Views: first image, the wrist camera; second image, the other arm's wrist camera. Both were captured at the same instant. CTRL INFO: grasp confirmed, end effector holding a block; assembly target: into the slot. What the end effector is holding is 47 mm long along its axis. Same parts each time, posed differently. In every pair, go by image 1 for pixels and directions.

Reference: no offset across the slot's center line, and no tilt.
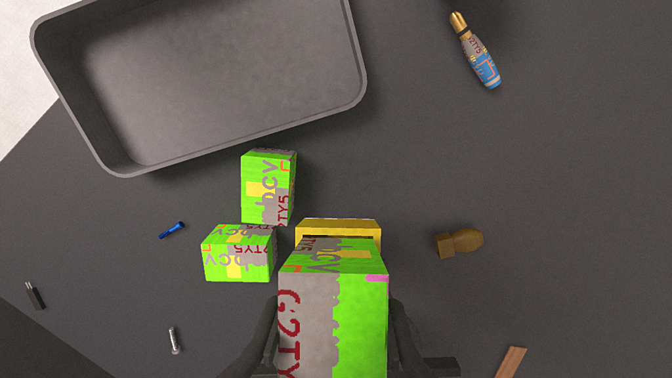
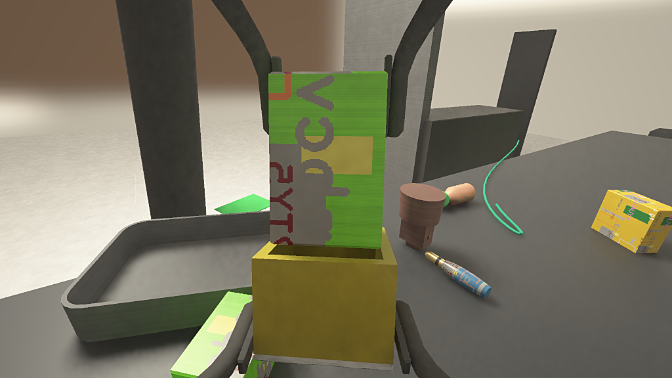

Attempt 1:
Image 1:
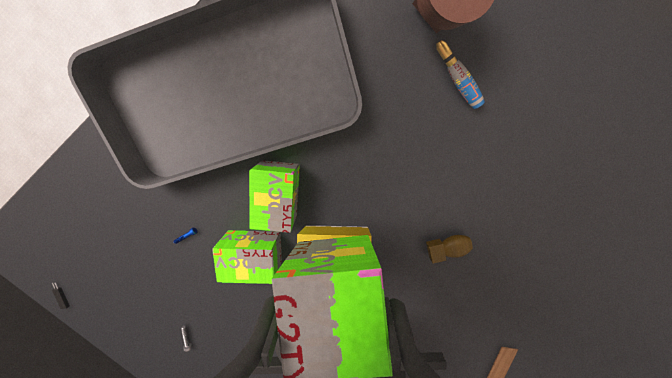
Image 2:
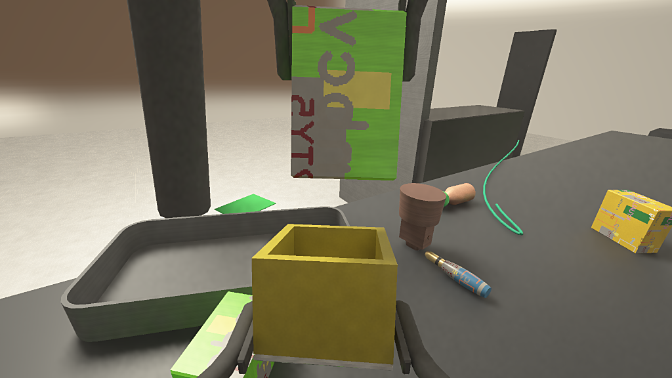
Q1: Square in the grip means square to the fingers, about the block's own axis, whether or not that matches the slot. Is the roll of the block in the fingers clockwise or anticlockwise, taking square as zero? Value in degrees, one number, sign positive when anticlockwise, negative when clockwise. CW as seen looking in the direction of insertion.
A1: +7

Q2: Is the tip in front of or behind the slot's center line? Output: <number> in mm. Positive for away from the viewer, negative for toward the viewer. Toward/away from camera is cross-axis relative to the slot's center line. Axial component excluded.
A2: -7.2

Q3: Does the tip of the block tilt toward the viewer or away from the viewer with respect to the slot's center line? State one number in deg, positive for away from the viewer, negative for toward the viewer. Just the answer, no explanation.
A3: -1

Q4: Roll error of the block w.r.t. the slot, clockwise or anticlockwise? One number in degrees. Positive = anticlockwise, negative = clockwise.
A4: +7
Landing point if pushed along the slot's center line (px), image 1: (338, 259)
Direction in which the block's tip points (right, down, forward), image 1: [0.03, -0.04, 1.00]
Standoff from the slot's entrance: 21.2 mm
